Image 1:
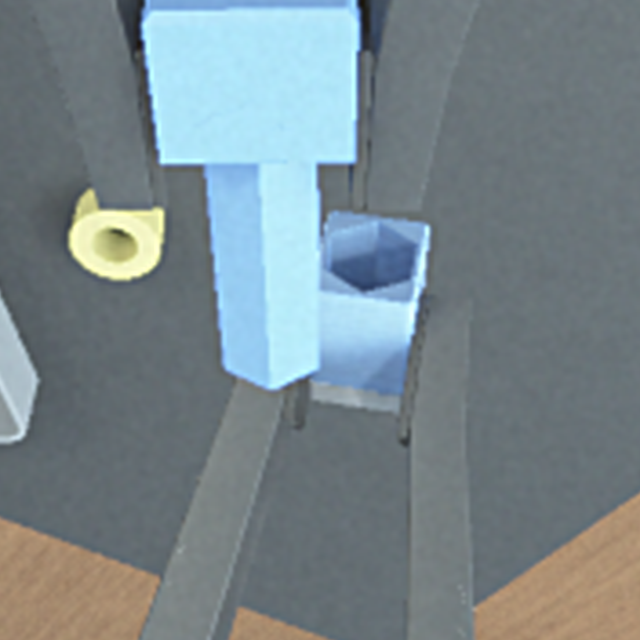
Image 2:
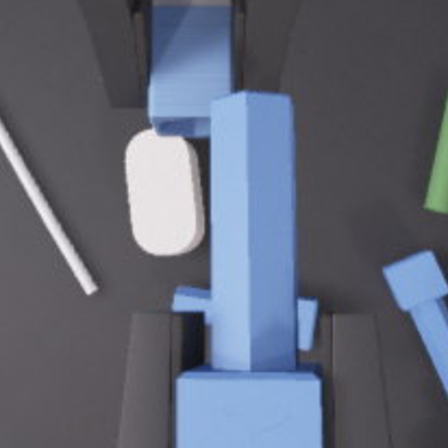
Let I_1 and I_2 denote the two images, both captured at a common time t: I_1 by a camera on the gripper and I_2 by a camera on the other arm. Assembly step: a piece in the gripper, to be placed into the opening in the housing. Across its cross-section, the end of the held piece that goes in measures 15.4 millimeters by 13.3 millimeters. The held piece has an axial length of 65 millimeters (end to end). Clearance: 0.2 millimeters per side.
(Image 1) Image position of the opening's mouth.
[370, 256]
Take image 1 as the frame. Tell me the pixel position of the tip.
[272, 350]
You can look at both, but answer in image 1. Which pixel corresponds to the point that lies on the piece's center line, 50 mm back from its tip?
[258, 72]
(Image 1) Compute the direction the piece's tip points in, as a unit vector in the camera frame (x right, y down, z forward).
[0.01, 0.64, 0.77]
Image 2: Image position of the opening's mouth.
[192, 127]
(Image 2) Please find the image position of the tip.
[252, 101]
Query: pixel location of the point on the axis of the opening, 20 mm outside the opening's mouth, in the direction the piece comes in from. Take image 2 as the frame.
[192, 225]
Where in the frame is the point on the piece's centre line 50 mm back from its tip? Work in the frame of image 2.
[257, 397]
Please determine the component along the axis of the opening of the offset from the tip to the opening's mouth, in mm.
0.5 mm
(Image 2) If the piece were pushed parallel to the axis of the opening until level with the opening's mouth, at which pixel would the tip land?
[252, 98]
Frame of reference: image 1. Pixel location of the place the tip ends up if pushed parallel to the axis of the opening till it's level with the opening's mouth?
[272, 353]
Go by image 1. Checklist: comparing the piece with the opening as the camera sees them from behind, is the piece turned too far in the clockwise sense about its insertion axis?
No
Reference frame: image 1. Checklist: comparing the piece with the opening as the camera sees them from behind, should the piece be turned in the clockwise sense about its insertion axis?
Yes
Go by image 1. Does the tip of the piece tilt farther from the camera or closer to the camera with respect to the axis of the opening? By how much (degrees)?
0 degrees
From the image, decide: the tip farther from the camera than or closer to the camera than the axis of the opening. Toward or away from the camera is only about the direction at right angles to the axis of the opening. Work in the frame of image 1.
closer
